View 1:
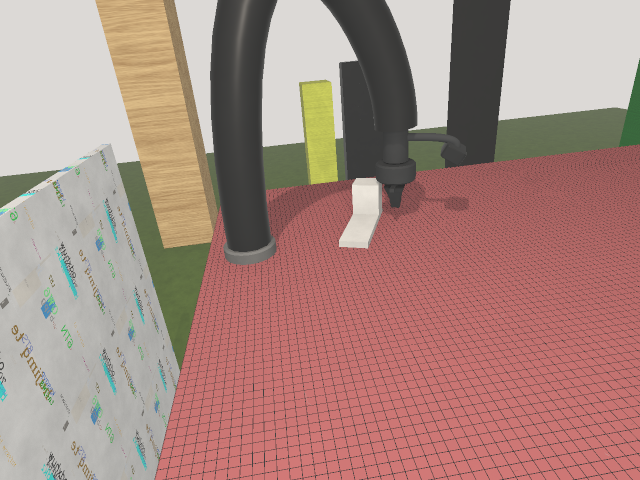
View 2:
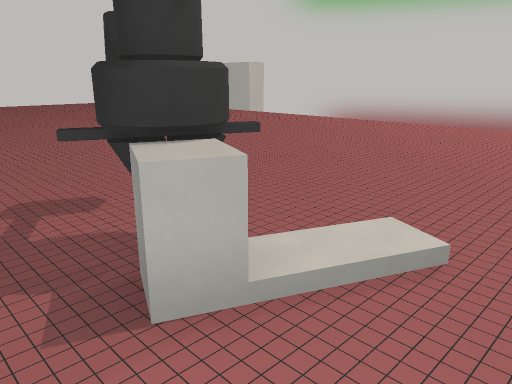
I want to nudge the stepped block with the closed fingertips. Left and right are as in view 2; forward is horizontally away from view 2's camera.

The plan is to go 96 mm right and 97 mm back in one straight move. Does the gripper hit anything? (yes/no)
yes
